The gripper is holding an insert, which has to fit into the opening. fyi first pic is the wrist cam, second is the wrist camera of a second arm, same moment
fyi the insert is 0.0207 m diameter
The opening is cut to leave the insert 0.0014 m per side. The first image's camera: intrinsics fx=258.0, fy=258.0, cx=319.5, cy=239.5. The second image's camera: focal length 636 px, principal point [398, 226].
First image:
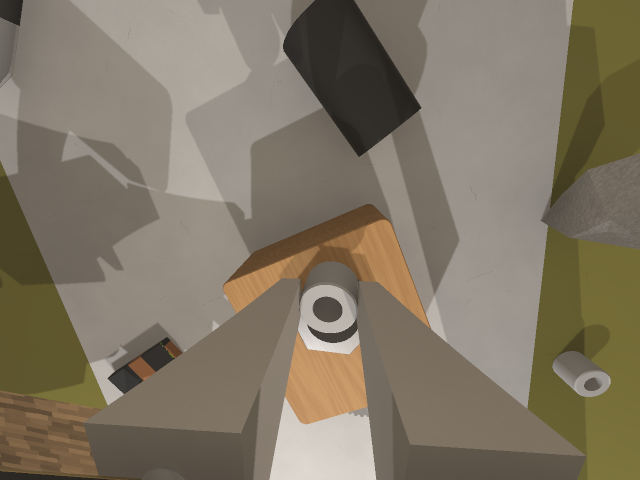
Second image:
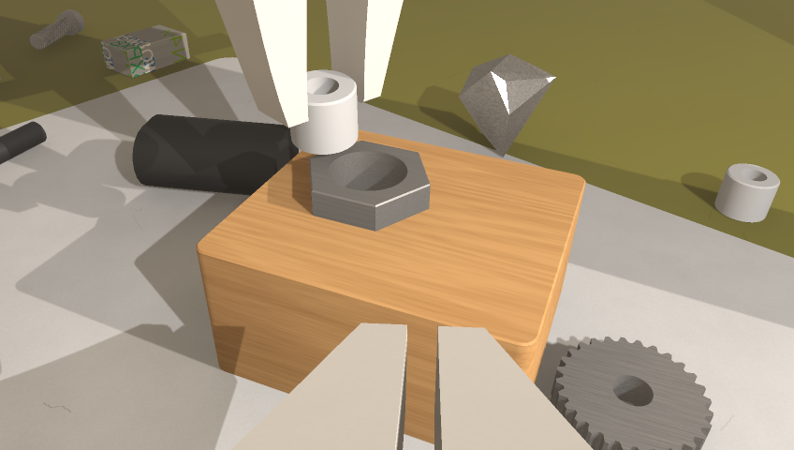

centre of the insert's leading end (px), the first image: [332, 284]
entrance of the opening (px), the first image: [332, 320]
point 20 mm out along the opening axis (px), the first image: [332, 351]
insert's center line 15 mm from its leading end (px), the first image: [328, 306]
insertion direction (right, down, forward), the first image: [0.05, -0.27, 0.96]
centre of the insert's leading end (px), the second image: [324, 135]
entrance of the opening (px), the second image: [368, 170]
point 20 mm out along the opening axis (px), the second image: [367, 107]
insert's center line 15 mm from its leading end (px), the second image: [321, 92]
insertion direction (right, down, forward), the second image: [-0.03, 0.82, 0.57]
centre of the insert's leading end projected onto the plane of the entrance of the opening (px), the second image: [325, 147]
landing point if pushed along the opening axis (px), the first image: [332, 280]
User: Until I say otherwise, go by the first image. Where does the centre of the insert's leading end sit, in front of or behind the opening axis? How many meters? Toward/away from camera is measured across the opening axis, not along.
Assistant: in front, 0.0192 m
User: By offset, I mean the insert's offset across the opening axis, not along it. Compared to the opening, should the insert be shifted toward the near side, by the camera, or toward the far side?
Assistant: Toward the far side, 19.2 mm.
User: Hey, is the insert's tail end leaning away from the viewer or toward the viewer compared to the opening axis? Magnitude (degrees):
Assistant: away, 4 deg
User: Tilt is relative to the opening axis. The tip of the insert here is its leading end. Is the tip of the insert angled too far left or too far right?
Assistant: Too far right
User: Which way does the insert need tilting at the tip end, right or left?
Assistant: Left
